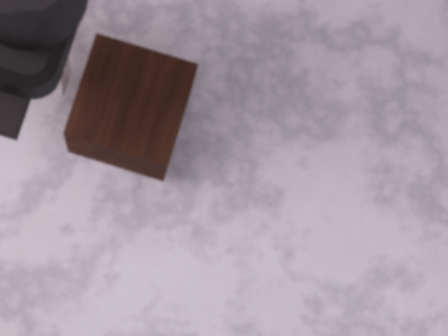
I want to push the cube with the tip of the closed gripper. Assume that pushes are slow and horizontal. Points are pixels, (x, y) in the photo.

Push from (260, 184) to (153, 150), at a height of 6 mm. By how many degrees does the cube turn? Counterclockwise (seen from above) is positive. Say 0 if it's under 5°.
-11
